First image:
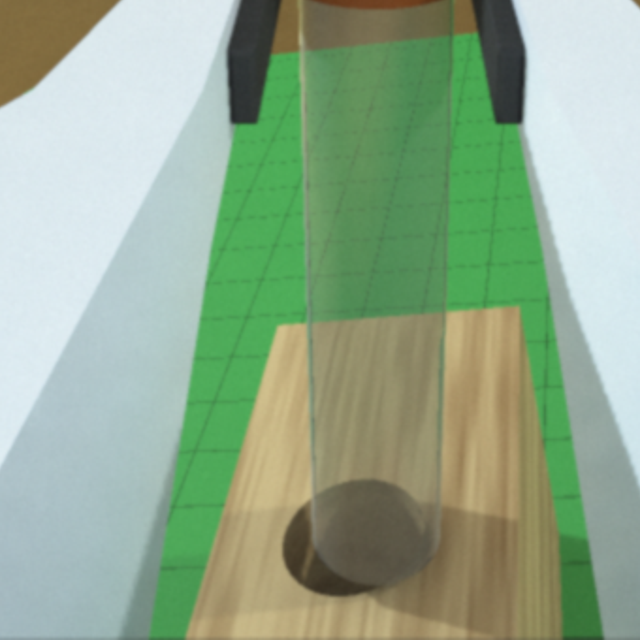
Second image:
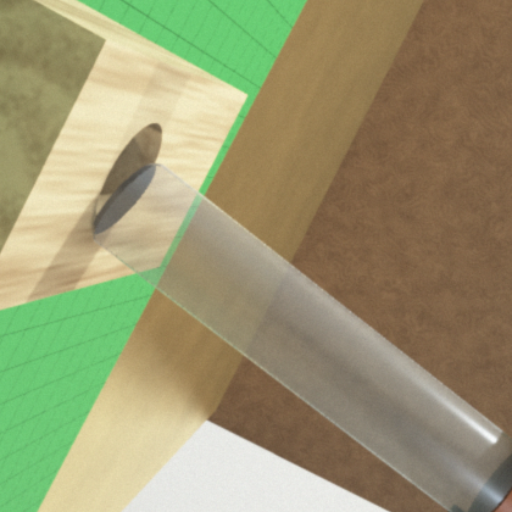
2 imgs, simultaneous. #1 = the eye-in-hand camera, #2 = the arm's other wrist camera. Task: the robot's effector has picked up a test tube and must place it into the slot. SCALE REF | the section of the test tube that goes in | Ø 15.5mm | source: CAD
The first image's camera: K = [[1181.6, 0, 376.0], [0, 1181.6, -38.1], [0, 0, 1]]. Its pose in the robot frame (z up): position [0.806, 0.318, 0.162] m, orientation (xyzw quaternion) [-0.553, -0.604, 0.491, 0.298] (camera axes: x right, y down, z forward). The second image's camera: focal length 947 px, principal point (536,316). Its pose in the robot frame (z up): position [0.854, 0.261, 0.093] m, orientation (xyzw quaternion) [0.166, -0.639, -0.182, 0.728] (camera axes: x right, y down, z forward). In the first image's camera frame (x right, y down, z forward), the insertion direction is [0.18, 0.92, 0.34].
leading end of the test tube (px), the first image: (376,536)
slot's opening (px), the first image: (352,534)
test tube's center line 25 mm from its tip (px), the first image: (376,369)
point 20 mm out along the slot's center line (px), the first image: (320,406)
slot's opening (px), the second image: (130,174)
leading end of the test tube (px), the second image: (124,198)
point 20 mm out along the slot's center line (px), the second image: (248,237)
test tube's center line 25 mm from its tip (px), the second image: (257,301)
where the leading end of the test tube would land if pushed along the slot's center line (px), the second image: (115,194)
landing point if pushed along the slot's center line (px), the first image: (378,545)
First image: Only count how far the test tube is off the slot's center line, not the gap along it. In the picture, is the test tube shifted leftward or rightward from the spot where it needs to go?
It's shifted rightward.
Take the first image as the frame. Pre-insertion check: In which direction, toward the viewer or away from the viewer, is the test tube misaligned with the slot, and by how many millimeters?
Toward the viewer, 2.8 mm
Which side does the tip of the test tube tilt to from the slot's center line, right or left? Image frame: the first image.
left
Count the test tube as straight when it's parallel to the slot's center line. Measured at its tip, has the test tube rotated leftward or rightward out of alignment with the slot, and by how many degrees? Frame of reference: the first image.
Leftward, 10°
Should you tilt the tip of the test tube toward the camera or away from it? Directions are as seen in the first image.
toward
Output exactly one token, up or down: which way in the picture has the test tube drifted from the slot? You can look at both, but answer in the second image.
down
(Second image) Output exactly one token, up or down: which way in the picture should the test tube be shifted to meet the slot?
up
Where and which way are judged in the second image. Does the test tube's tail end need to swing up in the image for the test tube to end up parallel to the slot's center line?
yes
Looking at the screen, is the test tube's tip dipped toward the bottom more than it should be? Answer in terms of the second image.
No
